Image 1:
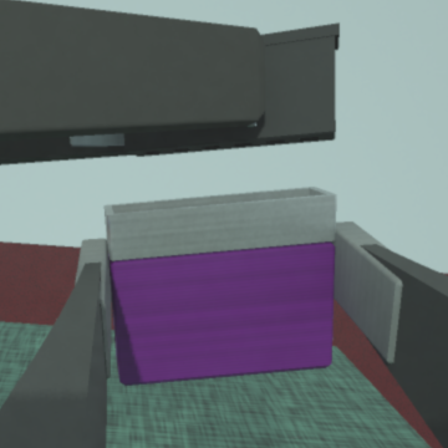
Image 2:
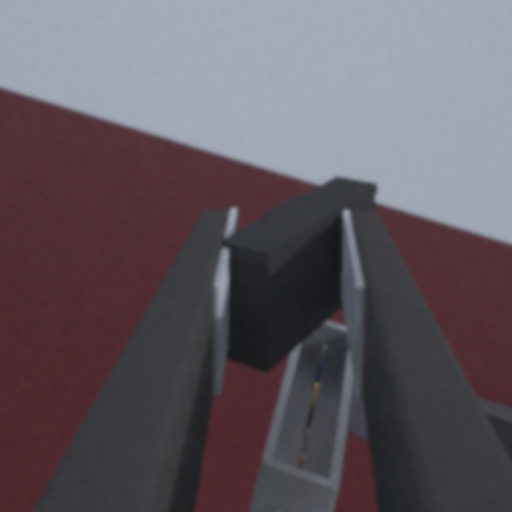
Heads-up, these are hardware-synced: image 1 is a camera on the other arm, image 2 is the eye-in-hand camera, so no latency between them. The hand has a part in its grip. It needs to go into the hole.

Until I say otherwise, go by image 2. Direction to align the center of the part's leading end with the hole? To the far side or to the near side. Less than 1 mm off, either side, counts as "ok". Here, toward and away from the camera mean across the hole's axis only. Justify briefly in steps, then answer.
Image 2: leading end at [305, 316], hole at [317, 387]
Image 1: leading end at [227, 146], hole at [215, 200]
Let g be the gap along the axis, d the offset away from image 2's camera, and s the offset to the right in image 2
s ≈ -4.9 mm
In image 2 it looks 9.8 mm out along the axis: 0.84 g + 0.55 d + 0.01 s = 9.8
In image 1 it looks 2.5 mm across the axis (right is positive): 0.98 d + 0.2 s = 2.5
Solving: g = 9.4 mm, d = 3.6 mm
Answer: near side
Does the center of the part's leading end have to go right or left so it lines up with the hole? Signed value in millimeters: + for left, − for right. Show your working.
Leading end at [305, 316], hole at [317, 387]
Gap along the axis ≈ 9.5 mm
Pushed straight in, it lands at [293, 366]
Its miss has a component of 28.5 px left
Scale that way ≈ 5.83 px/mm
Offset = 28.5 / 5.83 = 4.9 mm
Answer: -4.9
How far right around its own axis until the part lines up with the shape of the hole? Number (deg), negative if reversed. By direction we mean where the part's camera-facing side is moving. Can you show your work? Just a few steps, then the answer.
Across its leading end, its midline runs from [285, 310] to [327, 322]
Matched to the hole, that would run from [282, 314] to [330, 318]
So it's rolled about 22° left
Answer: 22
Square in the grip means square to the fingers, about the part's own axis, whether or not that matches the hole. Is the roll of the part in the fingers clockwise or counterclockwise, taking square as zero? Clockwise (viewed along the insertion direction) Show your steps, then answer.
Across its leading end, its midline runs from [285, 310] to [327, 322]
Square in the fingers, that would run from [281, 315] to [330, 316]
So it's rolled about 30° clockwise
Answer: clockwise
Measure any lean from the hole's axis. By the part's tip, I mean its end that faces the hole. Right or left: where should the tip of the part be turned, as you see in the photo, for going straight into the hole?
left
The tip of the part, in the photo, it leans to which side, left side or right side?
right
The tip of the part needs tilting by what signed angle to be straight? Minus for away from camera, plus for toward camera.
-3°
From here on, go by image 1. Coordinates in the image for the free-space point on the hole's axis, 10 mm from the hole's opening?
[213, 146]
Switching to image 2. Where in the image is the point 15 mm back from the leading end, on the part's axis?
[306, 230]
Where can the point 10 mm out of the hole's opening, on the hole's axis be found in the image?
[331, 333]
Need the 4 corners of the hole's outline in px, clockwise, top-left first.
[307, 318], [351, 332], [329, 479], [272, 459]
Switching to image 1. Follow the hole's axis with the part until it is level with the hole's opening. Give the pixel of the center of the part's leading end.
[228, 194]
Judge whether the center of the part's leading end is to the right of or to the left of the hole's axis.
right
